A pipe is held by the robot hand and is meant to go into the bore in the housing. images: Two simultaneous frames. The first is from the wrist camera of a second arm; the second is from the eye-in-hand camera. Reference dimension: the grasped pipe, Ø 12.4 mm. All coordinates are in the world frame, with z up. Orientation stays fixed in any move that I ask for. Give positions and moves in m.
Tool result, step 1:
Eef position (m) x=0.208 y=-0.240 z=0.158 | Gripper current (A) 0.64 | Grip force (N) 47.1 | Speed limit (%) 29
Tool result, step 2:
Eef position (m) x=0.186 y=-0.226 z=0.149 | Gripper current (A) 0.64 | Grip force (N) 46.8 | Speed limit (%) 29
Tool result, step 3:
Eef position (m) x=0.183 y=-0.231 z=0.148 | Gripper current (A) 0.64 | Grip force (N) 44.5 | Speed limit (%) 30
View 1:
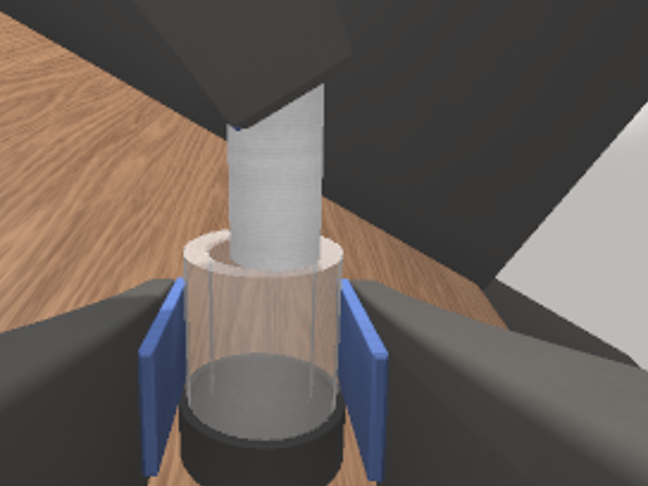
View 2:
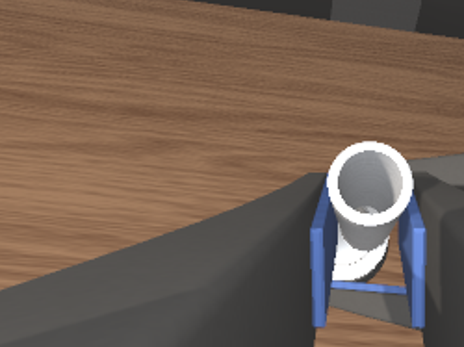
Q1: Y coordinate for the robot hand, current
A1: -0.231
